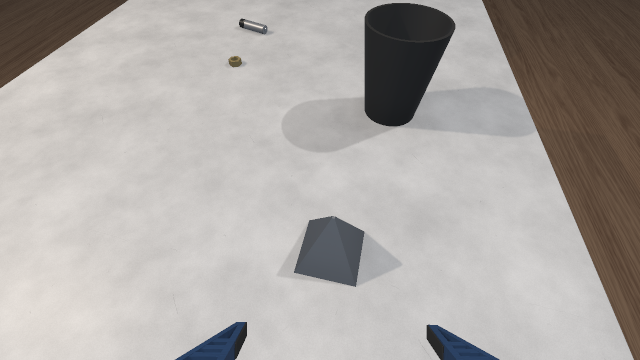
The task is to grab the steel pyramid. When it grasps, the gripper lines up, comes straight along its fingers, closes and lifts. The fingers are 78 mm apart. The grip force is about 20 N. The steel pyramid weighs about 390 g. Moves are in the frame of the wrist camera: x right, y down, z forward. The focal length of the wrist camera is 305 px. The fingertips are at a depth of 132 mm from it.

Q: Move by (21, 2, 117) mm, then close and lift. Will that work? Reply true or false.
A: false
